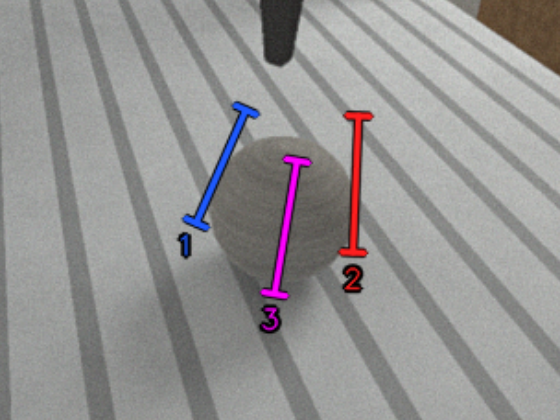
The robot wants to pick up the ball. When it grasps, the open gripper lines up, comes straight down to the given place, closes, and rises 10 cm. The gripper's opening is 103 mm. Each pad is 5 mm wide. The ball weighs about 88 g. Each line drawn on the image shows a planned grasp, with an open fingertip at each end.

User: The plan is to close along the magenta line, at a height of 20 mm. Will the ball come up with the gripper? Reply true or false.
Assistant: true
